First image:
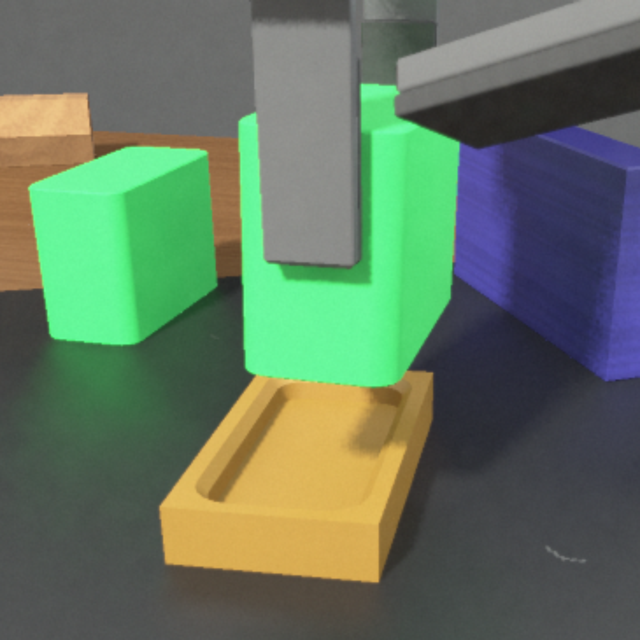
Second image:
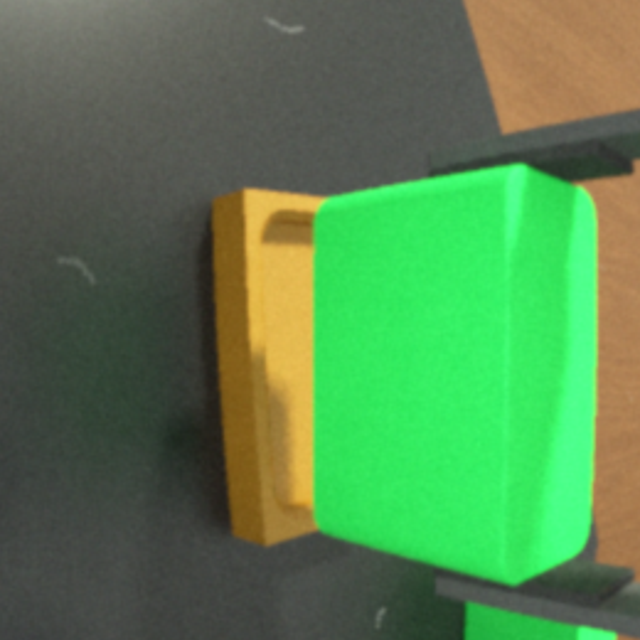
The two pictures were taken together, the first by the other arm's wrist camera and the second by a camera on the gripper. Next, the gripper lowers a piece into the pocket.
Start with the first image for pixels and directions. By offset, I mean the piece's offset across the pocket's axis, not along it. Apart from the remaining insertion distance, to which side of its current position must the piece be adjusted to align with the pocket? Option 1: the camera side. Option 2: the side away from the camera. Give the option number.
2
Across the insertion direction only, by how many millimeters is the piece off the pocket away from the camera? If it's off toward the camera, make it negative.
-1.8 mm
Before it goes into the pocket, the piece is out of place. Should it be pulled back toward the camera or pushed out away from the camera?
Pushed out
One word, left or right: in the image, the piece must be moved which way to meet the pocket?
left
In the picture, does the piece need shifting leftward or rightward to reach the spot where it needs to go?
It needs shifting leftward.
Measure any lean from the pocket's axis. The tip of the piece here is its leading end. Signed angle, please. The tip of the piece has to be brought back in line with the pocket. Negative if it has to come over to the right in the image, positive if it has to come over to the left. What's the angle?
-2°
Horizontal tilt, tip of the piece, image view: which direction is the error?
Left
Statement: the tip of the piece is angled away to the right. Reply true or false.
false
